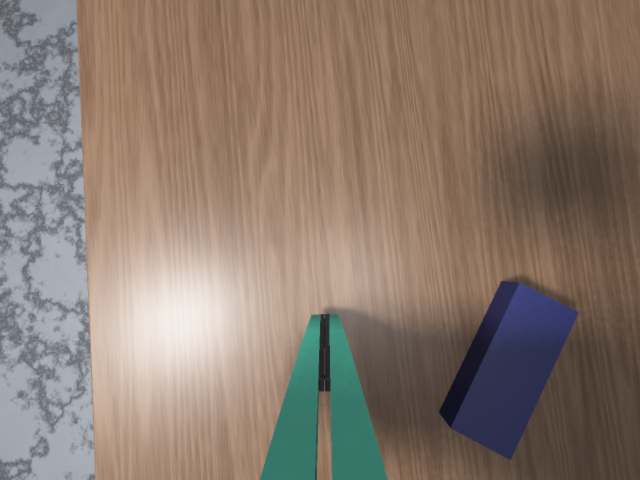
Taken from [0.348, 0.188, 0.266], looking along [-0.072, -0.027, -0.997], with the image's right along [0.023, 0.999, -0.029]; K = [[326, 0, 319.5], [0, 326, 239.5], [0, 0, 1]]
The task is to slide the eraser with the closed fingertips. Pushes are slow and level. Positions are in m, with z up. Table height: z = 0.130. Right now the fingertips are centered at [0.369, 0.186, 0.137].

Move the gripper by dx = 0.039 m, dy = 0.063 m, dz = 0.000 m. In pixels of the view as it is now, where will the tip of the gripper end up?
[494, 420]

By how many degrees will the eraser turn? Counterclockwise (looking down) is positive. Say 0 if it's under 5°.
34
